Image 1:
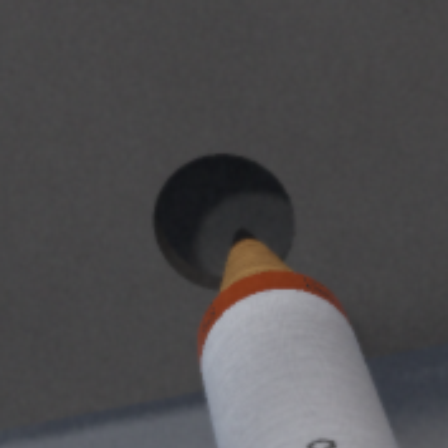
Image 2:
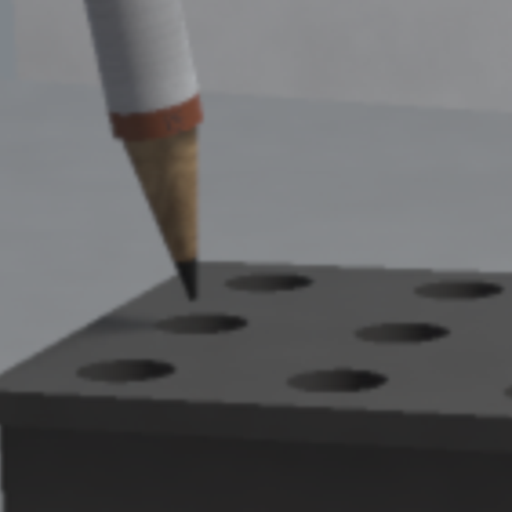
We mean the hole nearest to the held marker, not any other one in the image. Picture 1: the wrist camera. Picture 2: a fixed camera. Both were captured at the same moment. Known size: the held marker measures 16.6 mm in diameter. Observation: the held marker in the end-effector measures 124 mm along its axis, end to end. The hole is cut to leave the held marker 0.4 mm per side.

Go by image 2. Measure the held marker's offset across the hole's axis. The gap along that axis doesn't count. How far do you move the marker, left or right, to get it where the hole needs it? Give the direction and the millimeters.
1.3 mm right

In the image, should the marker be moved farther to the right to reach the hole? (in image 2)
Yes

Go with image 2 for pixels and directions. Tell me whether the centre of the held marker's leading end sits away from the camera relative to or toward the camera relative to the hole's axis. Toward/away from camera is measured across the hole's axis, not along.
toward

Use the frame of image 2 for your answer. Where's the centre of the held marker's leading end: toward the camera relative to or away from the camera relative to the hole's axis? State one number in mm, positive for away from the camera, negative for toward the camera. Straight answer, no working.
-2.1

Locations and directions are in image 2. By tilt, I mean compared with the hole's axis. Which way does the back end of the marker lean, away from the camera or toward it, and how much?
Toward the camera, 6 degrees.

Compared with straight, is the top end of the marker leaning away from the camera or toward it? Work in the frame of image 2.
Toward

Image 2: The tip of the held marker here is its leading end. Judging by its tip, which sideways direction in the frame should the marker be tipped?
Left

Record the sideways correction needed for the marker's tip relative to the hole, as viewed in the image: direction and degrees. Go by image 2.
Left, 9°
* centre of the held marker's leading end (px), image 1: [241, 234]
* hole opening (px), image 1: [224, 223]
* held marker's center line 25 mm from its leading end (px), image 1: [266, 314]
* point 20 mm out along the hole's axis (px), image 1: [211, 270]
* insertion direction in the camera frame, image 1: [0.00, -0.42, 0.91]
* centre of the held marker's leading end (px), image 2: [193, 299]
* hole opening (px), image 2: [201, 324]
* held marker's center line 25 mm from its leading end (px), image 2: [166, 168]
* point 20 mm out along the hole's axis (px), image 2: [198, 216]
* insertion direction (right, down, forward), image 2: [0.02, 0.98, 0.19]
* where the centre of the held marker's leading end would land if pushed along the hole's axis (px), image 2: [194, 326]
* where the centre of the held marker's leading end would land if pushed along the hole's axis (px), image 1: [244, 223]
